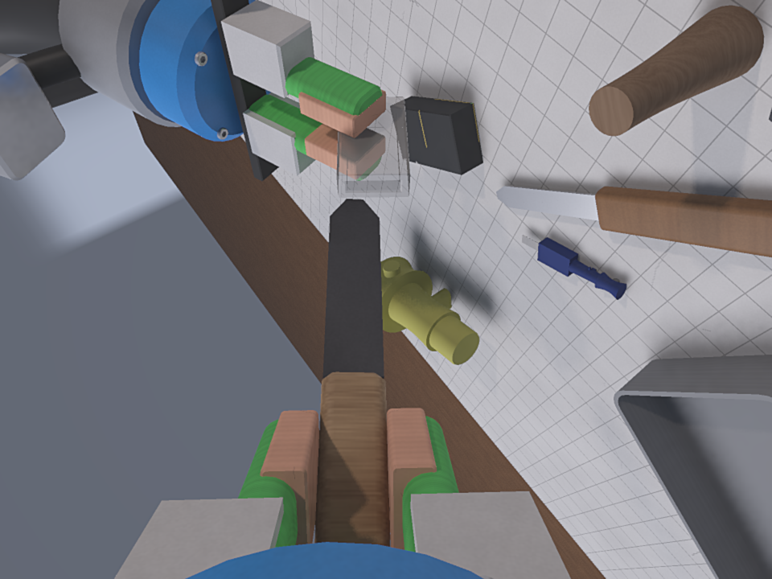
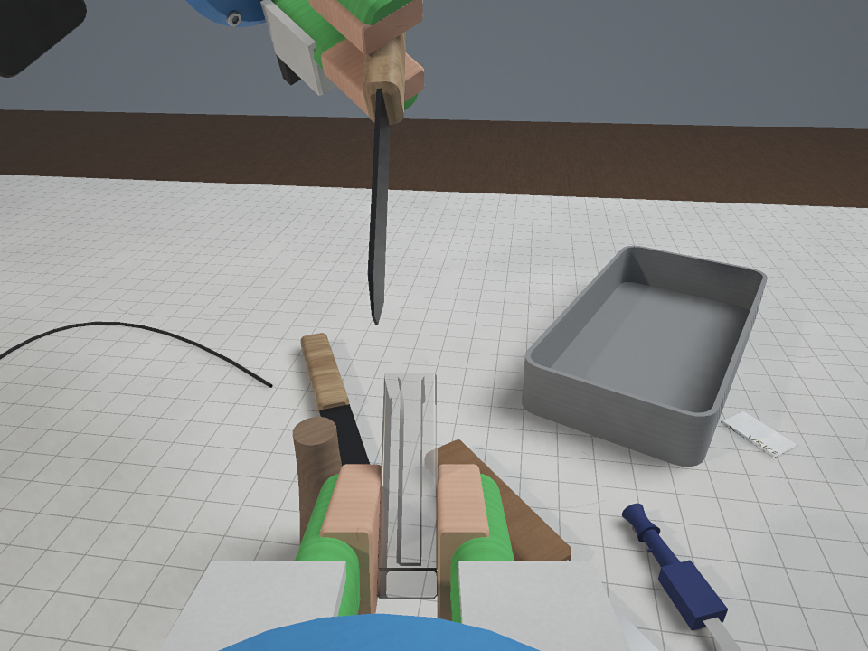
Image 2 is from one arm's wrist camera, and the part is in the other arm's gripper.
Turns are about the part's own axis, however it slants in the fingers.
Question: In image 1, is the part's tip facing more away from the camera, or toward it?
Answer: Away

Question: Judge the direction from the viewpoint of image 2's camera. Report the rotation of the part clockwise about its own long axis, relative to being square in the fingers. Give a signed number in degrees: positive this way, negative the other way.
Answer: -5
